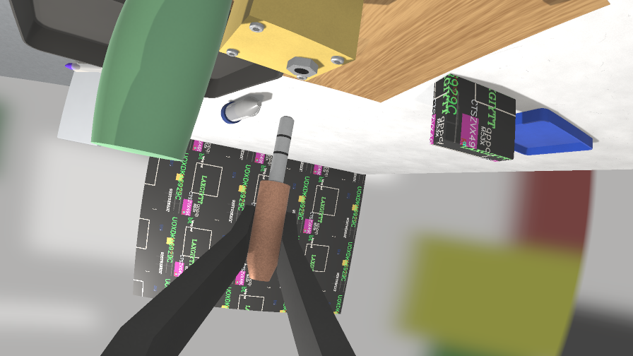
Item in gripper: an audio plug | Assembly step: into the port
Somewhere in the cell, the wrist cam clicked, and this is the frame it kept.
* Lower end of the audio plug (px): (287, 117)
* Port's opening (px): (301, 71)
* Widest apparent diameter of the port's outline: 15 px
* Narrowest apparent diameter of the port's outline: 6 px
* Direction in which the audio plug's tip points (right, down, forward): [0.15, -0.97, 0.20]
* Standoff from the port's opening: 23.7 mm
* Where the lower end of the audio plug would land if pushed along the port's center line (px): (297, 69)
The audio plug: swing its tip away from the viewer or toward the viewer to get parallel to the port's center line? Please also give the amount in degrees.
8° toward
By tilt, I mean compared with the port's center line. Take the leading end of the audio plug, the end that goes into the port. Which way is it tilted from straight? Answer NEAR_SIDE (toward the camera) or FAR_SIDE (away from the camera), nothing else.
FAR_SIDE
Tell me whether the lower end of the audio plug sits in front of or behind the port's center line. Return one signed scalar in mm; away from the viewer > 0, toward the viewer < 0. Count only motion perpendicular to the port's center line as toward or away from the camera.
-1.5
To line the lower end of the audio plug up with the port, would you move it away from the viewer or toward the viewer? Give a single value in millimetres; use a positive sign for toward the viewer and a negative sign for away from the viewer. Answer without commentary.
-1.5
